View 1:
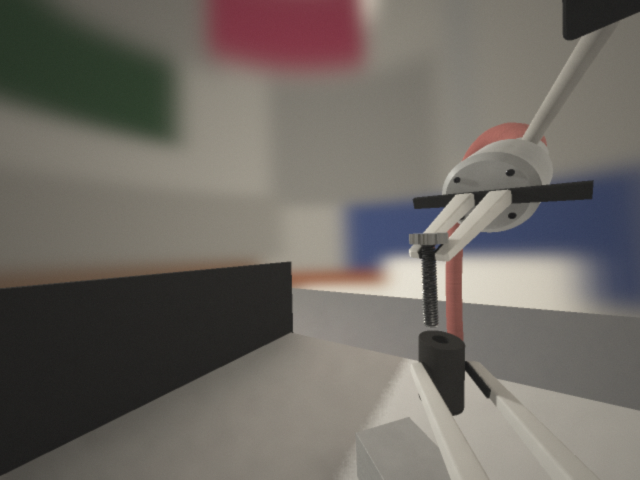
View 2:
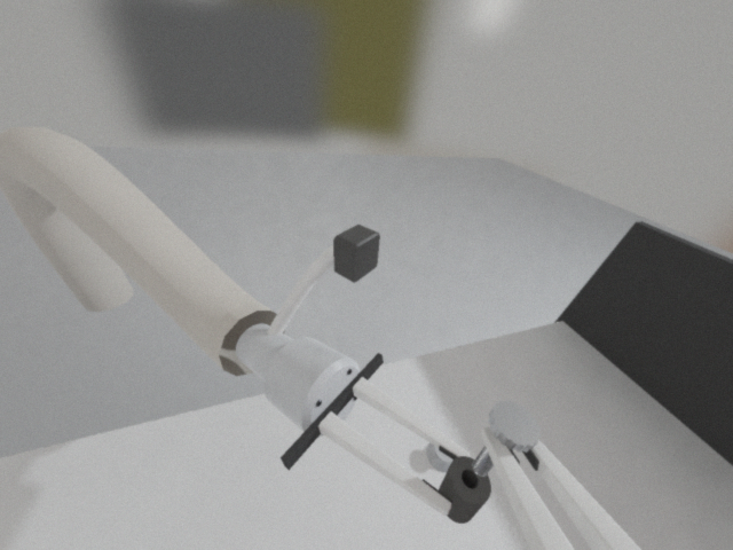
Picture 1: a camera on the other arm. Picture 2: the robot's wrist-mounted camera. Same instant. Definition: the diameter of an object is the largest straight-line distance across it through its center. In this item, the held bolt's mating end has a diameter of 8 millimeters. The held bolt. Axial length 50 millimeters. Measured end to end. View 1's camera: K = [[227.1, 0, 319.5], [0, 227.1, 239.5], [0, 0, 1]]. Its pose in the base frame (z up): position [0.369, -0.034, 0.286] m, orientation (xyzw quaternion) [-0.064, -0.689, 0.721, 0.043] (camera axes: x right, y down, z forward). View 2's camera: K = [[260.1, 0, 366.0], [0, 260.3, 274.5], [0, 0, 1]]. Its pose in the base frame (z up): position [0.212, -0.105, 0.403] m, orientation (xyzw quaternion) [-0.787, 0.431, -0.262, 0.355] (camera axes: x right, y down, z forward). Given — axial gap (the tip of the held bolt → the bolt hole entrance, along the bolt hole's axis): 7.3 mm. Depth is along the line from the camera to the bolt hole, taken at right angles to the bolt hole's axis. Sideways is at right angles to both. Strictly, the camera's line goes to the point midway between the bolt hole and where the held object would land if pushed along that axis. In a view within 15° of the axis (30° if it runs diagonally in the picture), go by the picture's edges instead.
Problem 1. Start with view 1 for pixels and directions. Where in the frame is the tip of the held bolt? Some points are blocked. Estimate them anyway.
(430, 324)
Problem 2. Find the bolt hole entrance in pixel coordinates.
(440, 339)
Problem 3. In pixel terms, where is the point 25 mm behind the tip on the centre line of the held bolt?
(429, 279)
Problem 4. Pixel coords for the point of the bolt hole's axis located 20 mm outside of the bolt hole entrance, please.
(441, 303)
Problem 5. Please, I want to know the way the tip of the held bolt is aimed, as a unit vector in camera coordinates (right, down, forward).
[0.04, 1.00, 0.03]
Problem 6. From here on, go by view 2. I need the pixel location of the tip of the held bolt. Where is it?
(479, 468)
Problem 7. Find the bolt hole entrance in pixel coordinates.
(469, 478)
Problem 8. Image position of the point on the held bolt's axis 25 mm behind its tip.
(495, 447)
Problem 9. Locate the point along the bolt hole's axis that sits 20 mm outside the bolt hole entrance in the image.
(479, 463)
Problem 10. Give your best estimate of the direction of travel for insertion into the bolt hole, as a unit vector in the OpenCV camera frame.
[-0.02, 0.82, 0.57]
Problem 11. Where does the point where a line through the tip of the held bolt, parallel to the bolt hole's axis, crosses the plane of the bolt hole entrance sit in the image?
(476, 473)
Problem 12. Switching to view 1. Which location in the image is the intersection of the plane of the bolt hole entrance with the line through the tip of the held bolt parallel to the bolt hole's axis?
(430, 337)
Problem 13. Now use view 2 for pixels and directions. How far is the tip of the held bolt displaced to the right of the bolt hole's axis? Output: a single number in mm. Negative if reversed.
4.4
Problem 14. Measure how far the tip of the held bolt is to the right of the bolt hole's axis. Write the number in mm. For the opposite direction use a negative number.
4.4
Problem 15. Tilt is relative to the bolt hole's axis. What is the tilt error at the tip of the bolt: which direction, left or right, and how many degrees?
Left, 2.2°
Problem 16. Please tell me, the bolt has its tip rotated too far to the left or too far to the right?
Too far to the left.
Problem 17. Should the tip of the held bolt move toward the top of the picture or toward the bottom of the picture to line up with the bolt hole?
Down
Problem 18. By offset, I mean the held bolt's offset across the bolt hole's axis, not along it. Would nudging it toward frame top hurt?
Yes
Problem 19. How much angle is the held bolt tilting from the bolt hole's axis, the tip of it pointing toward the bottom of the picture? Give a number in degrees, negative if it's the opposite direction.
-0.3
